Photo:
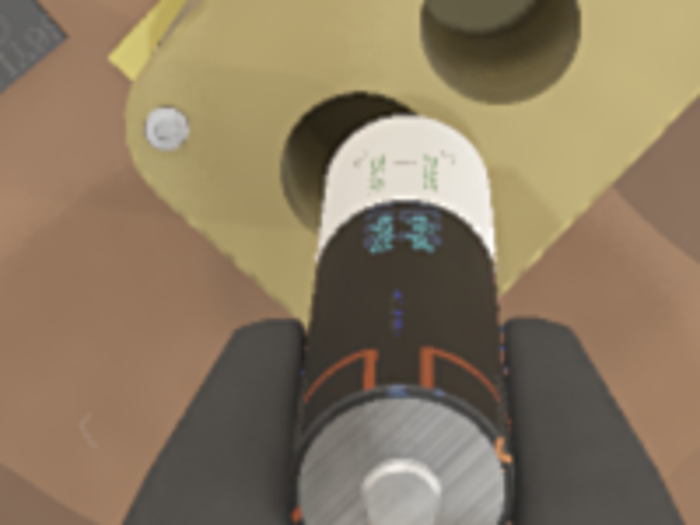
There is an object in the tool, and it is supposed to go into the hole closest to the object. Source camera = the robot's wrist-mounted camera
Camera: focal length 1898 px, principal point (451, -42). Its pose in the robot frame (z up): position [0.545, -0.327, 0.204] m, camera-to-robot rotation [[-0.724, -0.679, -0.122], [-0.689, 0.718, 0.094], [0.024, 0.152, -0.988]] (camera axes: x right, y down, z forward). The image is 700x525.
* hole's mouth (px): (360, 170)
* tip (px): (407, 191)
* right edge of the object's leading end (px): (488, 194)
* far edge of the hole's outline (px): (357, 248)
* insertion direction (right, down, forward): [-0.02, -0.15, 0.99]
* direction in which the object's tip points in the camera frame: [-0.01, -0.26, 0.97]
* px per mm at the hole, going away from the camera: 10.6
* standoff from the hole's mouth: 7 mm
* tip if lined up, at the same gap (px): (358, 189)
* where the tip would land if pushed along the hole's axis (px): (407, 172)
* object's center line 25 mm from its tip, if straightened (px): (408, 282)
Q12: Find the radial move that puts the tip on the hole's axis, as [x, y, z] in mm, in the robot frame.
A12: [3.2, 2.8, 0.0]
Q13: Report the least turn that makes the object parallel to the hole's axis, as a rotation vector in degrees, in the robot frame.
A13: [5, 4, 0]
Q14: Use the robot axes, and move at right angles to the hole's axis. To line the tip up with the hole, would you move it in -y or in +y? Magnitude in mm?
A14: 3 mm +y
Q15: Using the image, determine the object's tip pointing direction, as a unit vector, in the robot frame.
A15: [0.07, -0.08, -0.99]
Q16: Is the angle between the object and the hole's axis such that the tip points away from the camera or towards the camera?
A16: towards
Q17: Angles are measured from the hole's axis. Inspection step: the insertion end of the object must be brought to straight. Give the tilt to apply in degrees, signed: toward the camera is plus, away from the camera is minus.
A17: -6°
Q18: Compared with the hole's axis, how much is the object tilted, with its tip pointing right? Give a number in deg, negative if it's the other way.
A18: 0
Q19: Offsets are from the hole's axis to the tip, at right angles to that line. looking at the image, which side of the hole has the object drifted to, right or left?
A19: right
